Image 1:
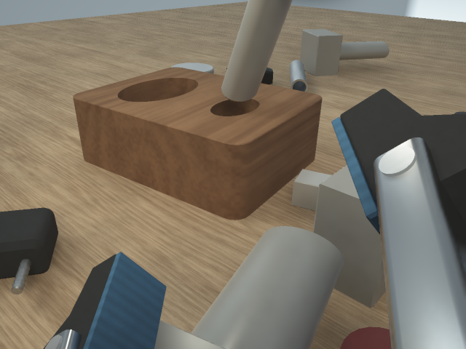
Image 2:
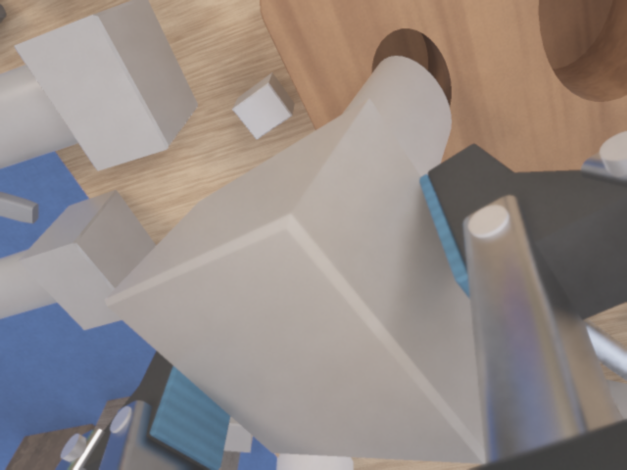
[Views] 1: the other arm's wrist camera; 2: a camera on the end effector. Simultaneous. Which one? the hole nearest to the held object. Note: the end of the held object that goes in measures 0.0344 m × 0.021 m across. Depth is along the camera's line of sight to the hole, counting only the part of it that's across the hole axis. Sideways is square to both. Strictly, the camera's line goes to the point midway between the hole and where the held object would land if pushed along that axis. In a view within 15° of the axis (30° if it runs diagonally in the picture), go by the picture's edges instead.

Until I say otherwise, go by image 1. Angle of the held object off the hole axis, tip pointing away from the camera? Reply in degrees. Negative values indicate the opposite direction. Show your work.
If it were straight, the held object would be seen about 74° from end-on
It's seen about 61° from end-on
Its back end leans 74 - 61 = 13° closer to the camera, so its tip points farther from the camera
So: +13
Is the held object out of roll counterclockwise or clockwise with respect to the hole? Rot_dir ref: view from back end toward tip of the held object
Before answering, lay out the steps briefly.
Across its tip, its midline runs from (226, 83) to (252, 96)
Matched to the hole, that would run from (228, 82) to (251, 97)
So it's rolled about 13° counterclockwise
So: Counterclockwise
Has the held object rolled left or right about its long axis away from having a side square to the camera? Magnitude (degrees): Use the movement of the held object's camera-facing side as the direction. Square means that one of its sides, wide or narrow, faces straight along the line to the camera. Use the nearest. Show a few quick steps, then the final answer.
Across its tip, its midline runs from (226, 83) to (252, 96)
Square to the camera, that would run from (225, 84) to (253, 94)
So it's rolled about 13° left
So: 13 degrees left
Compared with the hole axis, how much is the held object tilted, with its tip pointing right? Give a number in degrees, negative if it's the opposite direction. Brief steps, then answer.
Tip at (239, 89)
50 mm back along its center line: (267, 10)
If it were straight, that would be at (241, 1)
The difference has a component of 24.9 px right
At about 1.83 px/mm, that's 24.9 / 1.83 = 13.6 mm
Its back end leans asin(13.6 / 50) = 16° that way, so its tip points left
So: -16
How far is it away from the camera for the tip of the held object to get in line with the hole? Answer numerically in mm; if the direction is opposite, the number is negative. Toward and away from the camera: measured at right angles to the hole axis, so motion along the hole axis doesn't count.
-0.2
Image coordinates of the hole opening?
(235, 106)
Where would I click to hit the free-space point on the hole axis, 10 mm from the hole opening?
(235, 91)
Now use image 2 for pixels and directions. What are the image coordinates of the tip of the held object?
(413, 103)
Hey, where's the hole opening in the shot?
(411, 87)
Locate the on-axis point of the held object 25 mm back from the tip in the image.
(395, 139)
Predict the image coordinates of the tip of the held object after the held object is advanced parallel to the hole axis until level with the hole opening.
(408, 93)
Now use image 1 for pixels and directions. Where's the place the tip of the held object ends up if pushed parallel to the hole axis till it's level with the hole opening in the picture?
(239, 106)
